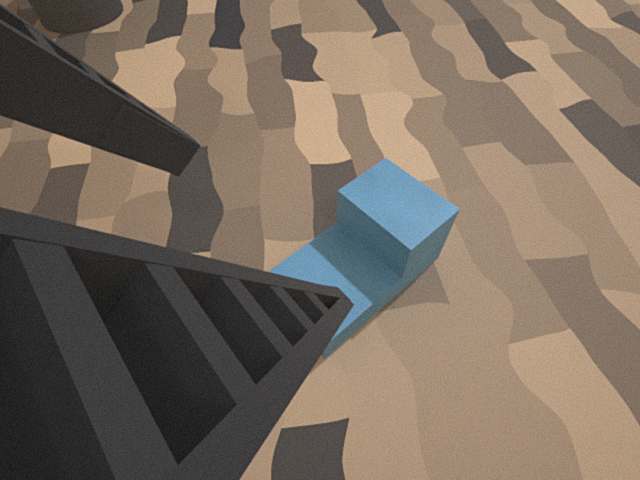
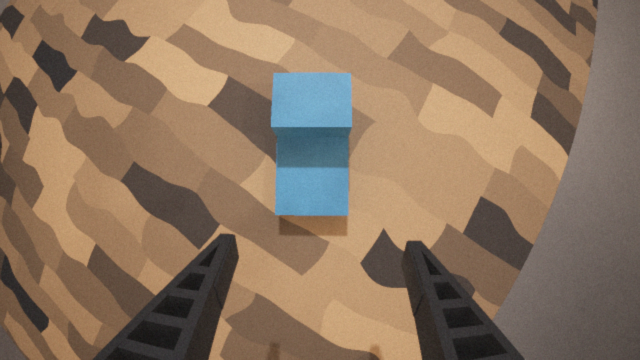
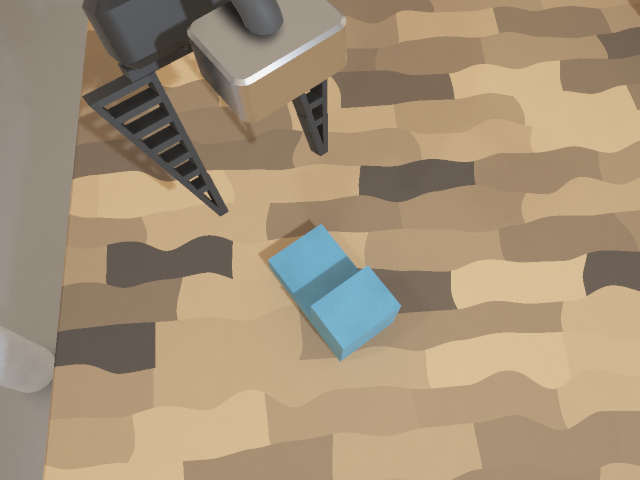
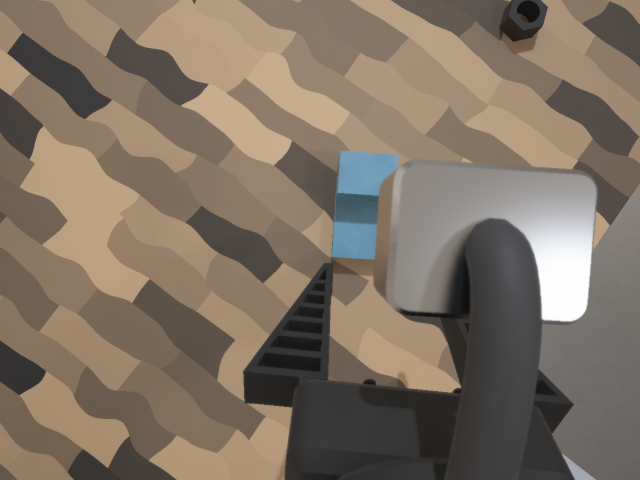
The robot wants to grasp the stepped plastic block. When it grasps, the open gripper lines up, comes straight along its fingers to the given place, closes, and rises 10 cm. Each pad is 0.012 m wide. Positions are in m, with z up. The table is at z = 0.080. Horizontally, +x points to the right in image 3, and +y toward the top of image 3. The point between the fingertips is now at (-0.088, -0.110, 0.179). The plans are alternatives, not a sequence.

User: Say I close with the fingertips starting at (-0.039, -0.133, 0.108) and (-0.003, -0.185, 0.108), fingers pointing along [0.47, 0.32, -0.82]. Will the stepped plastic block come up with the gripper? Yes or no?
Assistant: Yes

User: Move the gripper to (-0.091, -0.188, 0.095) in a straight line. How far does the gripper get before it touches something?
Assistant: About 0.107 m

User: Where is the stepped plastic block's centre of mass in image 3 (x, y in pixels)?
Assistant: (338, 298)

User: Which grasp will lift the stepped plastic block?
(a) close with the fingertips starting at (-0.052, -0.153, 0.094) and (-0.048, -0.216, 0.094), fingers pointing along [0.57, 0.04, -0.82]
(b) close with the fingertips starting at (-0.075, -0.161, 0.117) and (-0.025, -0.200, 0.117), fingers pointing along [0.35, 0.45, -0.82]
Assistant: (b)

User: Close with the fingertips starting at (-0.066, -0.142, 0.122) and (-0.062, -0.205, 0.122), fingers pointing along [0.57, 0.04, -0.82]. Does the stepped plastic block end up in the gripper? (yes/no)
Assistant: no

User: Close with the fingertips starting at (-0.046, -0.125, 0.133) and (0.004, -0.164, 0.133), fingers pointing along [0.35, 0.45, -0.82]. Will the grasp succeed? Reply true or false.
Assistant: false

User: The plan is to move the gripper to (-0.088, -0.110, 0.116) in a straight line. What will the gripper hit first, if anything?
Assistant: Nothing

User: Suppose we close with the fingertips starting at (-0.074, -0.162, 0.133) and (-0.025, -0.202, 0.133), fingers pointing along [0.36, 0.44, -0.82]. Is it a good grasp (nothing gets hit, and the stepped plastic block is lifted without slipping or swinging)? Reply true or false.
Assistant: false

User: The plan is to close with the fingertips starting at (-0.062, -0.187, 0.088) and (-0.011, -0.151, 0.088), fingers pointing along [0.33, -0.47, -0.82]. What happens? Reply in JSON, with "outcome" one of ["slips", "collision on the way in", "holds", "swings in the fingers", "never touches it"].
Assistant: {"outcome": "holds"}

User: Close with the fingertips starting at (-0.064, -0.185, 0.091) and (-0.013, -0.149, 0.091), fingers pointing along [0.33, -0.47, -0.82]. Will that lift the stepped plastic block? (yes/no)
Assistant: yes
